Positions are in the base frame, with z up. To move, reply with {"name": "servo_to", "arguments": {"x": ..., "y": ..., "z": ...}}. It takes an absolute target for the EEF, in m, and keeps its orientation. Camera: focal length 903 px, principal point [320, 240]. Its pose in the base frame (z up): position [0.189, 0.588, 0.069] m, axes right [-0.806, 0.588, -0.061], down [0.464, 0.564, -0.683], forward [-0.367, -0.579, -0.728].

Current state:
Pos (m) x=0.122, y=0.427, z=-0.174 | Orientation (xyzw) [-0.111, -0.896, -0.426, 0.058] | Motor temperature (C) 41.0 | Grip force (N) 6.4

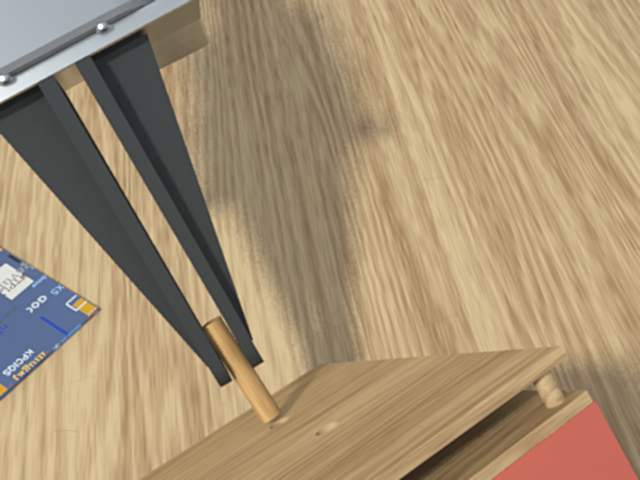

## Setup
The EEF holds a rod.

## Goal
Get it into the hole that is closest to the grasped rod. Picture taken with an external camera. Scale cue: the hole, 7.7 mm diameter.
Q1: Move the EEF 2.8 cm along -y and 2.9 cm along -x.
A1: {"name": "servo_to", "arguments": {"x": 0.093, "y": 0.399, "z": -0.174}}
